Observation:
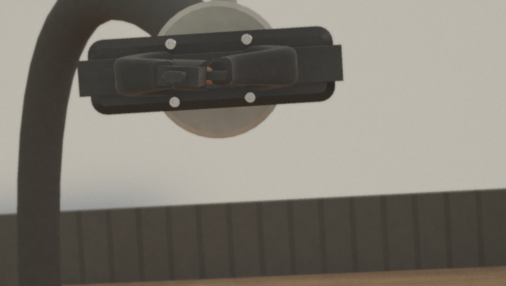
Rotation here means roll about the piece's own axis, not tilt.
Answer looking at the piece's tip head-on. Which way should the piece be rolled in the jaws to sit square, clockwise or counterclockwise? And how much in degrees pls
counterclockwise, 6°
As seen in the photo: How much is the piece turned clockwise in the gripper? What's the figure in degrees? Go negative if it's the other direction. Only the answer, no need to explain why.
6
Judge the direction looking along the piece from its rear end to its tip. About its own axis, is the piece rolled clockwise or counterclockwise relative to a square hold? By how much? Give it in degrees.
counterclockwise, 6°
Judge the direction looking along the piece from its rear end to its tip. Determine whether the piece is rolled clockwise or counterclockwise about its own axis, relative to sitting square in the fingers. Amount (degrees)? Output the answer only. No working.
counterclockwise, 6°
